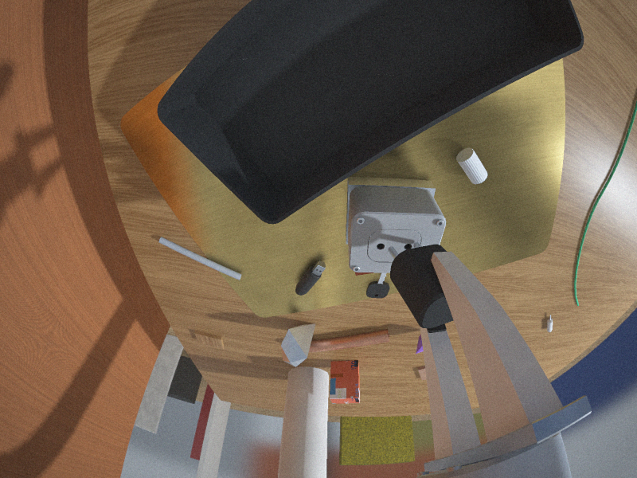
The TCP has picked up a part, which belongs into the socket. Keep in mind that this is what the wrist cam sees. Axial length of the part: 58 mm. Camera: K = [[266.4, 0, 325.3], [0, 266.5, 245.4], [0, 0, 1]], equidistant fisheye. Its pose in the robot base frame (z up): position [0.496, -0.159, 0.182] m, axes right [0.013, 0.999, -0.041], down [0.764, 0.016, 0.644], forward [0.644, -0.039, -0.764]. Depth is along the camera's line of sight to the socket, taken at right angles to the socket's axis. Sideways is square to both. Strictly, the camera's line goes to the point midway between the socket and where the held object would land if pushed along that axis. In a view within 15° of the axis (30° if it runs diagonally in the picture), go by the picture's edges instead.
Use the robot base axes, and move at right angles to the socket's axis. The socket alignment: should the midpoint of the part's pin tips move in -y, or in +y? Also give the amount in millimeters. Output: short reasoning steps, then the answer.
Move right ≈ -5.9 mm, along [-0.35, 0.94, 0.00]
Move away from the camera ≈ 1.8 mm, along [0.94, 0.35, 0.00]
y: -5.9 × 0.94 + 1.8 × 0.35 = -4.9 mm
=> -y, 4.9 mm
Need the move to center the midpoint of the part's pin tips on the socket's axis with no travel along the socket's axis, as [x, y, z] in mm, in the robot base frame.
[3.8, -4.9, 0.0]
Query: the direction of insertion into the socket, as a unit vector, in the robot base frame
[0.00, 0.00, -1.00]
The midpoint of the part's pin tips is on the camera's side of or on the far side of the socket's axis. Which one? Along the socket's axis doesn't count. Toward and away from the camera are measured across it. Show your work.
Leading end at (403,246), socket at (394,246)
Gap along the axis ≈ 4.1 mm
Pushed straight in, it lands at (402,242)
Its miss has a component of 2.1 px towards the camera
Scale that way ≈ 1.13 px/mm
Offset = 2.1 / 1.13 = 1.9 mm
=> camera's side
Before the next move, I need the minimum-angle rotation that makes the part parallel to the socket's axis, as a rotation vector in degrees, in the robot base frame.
[15, 7, 0]
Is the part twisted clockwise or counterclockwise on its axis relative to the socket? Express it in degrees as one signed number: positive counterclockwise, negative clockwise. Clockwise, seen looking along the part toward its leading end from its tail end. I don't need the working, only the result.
1
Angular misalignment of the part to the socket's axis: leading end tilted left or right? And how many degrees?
left, 17°
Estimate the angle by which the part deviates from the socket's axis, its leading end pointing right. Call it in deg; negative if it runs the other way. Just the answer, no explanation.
-17
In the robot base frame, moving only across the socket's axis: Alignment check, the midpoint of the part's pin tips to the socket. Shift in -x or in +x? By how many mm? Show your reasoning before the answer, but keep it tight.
Move right ≈ -5.9 mm, along [-0.35, 0.94, 0.00]
Move away from the camera ≈ 1.8 mm, along [0.94, 0.35, 0.00]
x: -5.9 × -0.35 + 1.8 × 0.94 = 3.8 mm
=> +x, 3.8 mm
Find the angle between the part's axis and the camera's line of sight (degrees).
44°
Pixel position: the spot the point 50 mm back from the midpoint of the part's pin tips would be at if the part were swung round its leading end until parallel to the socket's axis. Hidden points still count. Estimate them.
(419,308)
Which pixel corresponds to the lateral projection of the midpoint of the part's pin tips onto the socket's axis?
(395,250)
